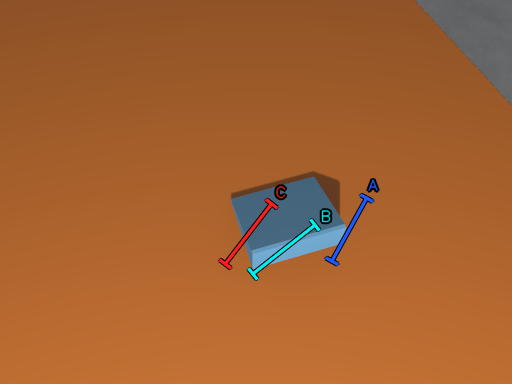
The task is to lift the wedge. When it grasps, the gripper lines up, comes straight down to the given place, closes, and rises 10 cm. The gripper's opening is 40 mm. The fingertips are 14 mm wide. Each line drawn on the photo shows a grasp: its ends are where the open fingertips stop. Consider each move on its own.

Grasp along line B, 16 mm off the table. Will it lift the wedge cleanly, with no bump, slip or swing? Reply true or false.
false

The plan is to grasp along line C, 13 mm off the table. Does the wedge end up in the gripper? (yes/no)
no
